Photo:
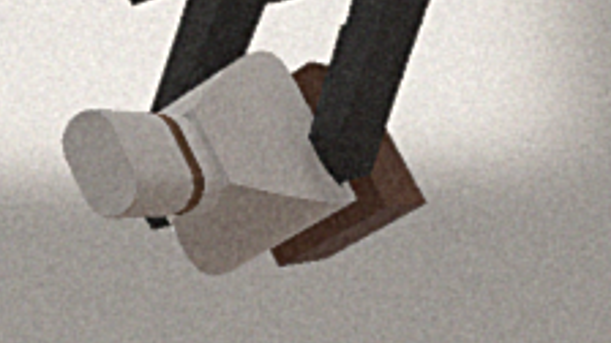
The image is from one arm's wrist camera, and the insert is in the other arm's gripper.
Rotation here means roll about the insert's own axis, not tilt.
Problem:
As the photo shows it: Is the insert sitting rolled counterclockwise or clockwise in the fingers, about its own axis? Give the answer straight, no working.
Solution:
Counterclockwise
